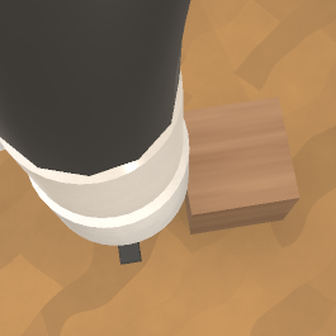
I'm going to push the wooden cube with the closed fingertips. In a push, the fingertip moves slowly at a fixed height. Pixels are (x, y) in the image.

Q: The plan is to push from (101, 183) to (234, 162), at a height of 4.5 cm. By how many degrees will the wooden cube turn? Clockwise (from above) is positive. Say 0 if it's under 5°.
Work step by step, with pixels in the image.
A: In the image, it goes mostly right.
The center of mass is at (232, 169). Projected to the push's height, it's at (233, 162).
The push's line passes through the center of mass.
Pushing right, through the center of mass, slides it with almost no turn.
Answer: 0
